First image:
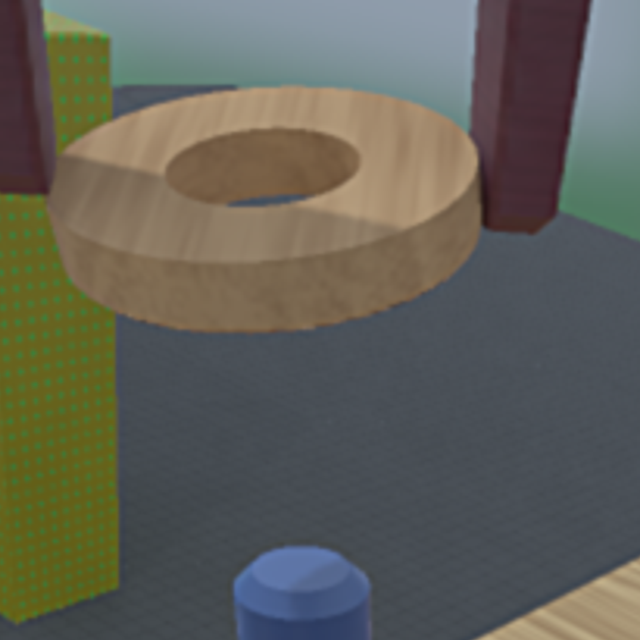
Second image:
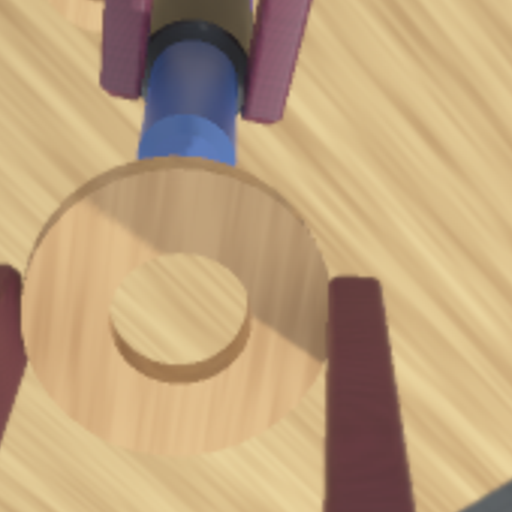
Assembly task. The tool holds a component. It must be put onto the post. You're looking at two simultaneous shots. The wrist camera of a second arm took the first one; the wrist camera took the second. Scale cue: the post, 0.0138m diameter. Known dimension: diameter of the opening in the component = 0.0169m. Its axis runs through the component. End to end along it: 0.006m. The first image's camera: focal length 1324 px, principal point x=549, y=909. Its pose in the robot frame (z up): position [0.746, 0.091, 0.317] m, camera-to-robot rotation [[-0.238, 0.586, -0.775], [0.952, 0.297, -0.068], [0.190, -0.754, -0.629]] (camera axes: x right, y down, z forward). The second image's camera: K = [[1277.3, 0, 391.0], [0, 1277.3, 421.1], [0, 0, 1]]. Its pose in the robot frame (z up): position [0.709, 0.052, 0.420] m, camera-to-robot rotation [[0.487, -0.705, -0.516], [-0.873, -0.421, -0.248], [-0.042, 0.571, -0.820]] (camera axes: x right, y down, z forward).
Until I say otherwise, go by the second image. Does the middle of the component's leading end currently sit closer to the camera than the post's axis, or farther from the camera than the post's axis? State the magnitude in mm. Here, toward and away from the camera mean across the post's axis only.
farther, 4 mm
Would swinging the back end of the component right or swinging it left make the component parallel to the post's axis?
left
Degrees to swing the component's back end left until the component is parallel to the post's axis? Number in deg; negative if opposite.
4.7
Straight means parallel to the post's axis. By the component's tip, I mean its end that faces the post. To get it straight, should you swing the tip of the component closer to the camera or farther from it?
closer
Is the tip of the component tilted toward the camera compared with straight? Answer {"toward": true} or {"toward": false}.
{"toward": false}
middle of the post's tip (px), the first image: x=300, y=568
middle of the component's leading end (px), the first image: x=274, y=234
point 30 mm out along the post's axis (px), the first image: x=279, y=249
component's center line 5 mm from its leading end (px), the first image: x=264, y=174
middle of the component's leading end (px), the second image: x=179, y=302
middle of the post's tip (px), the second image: x=186, y=166
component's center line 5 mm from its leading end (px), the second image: x=181, y=318
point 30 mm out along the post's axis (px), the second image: x=176, y=271
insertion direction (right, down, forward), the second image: [-0.09, -0.58, 0.81]
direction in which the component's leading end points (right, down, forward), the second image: [-0.19, -0.46, 0.87]
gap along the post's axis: 30 mm
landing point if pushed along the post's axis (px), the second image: x=188, y=194
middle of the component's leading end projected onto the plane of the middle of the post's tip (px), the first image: x=296, y=549
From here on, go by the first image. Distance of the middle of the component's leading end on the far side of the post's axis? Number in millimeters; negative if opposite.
4
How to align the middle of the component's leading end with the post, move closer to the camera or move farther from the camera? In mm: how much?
closer, 4 mm
